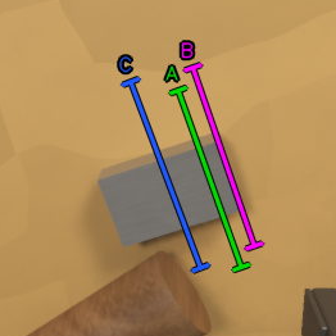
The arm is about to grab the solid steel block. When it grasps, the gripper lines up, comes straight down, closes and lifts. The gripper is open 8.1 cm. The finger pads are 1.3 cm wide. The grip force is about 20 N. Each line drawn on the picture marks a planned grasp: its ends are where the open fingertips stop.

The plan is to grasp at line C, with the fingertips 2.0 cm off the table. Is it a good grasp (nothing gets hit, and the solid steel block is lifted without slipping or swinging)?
No.
